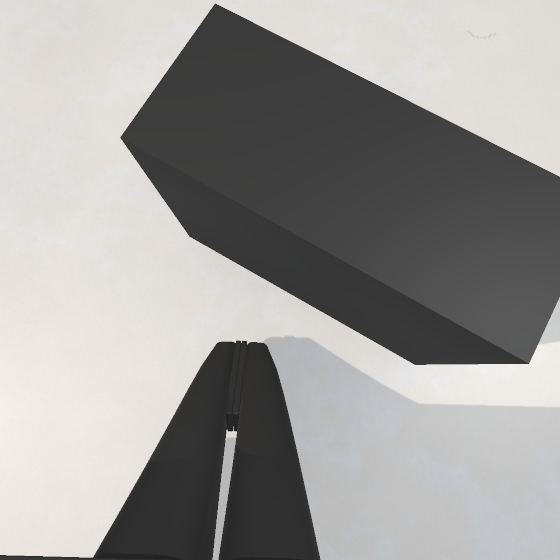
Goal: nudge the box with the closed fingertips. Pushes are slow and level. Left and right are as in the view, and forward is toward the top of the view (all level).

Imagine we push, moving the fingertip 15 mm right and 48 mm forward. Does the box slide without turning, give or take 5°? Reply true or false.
false

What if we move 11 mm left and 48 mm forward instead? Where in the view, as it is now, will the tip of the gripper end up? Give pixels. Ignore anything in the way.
(204, 174)

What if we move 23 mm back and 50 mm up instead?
(207, 505)

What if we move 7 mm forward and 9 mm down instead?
(245, 324)
